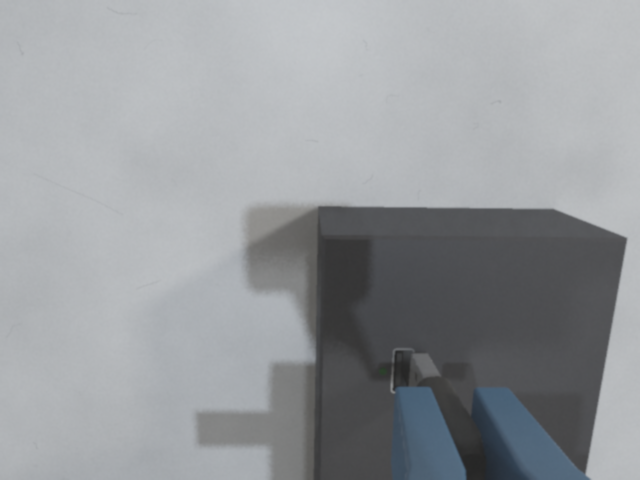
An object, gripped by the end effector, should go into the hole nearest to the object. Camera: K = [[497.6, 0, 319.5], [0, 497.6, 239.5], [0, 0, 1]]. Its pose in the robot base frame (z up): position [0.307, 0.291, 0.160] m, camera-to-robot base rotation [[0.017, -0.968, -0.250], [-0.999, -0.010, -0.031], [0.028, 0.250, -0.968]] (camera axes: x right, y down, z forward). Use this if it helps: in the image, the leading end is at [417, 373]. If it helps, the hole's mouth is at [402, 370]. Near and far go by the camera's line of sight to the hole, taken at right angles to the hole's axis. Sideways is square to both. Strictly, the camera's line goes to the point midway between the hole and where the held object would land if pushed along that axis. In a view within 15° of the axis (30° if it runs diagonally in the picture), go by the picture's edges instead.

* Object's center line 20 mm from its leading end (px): [442, 421]
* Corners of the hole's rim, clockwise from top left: [394, 349], [413, 349], [410, 391], [391, 391]
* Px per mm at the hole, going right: 3.7
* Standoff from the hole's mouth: 1.5 mm
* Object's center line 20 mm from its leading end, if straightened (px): [436, 417]
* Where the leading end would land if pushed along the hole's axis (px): [416, 370]

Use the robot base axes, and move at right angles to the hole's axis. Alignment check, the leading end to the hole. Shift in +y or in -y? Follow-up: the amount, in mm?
3.8 mm +y

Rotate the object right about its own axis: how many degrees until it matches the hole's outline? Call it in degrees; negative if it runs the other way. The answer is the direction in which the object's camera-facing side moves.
+0.2

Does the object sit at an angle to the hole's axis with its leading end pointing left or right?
Left

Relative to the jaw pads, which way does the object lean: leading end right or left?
Left

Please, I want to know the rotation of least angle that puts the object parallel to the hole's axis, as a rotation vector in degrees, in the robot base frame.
[-4, 3, 0]

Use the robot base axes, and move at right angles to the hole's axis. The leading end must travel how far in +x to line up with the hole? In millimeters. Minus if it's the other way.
-0.2

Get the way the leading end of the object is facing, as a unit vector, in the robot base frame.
[0.05, 0.07, -1.00]

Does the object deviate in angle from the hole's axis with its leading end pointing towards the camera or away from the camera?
Towards

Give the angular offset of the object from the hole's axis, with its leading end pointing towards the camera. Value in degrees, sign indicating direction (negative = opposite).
+4.0
